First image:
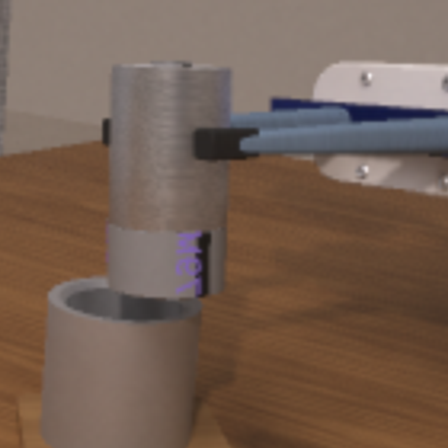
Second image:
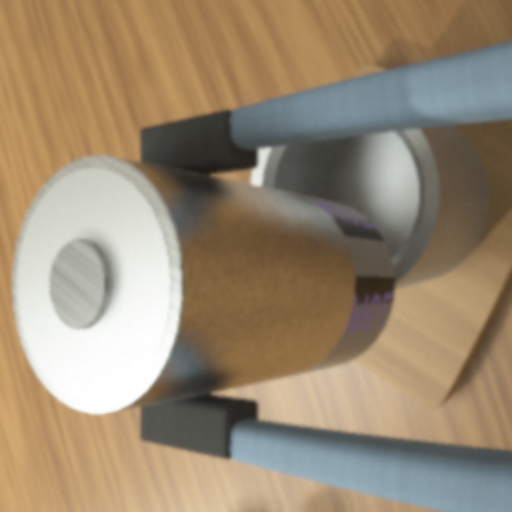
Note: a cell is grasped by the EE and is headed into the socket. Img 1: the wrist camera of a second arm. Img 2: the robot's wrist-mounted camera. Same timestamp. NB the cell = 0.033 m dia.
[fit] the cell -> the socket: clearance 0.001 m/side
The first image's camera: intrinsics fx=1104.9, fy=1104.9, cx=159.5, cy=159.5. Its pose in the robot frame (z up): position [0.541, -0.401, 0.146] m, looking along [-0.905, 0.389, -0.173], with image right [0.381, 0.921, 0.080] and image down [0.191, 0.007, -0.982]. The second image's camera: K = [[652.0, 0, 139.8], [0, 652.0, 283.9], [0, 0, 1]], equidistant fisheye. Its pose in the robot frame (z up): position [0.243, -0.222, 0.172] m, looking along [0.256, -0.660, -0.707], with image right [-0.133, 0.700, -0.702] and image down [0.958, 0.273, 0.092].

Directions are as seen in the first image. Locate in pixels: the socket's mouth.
(125, 299)
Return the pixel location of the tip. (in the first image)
(166, 286)
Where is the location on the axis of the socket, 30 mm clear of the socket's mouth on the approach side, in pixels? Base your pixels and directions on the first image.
(133, 198)
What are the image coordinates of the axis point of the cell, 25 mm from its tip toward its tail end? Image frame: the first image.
(168, 197)
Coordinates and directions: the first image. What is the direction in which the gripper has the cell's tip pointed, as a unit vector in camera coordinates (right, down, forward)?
[-0.03, 0.99, 0.10]
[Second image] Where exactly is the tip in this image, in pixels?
(319, 284)
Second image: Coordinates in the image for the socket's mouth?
(338, 192)
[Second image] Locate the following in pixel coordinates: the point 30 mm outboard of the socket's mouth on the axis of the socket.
(257, 188)
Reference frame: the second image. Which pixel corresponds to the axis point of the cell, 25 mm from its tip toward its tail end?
(248, 284)
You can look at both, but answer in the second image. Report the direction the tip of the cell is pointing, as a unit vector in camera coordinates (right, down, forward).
[0.70, 0.00, 0.71]
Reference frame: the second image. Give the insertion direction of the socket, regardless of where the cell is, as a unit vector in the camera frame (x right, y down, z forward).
[0.70, -0.09, 0.71]
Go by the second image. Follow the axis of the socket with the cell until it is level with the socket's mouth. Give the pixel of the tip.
(340, 280)
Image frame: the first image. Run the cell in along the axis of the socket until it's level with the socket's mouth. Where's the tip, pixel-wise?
(163, 317)
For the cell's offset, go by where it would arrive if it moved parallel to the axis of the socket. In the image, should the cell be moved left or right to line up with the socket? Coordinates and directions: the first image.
Left
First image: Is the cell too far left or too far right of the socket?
right
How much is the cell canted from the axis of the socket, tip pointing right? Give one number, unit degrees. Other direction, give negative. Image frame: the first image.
3
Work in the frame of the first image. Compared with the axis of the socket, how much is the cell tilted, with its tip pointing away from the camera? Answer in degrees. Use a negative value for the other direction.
-4
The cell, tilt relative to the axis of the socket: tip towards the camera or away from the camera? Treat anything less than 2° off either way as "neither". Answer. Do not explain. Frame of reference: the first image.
towards
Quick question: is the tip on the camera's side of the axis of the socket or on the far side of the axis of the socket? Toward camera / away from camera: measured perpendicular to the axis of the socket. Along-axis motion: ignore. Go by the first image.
camera's side
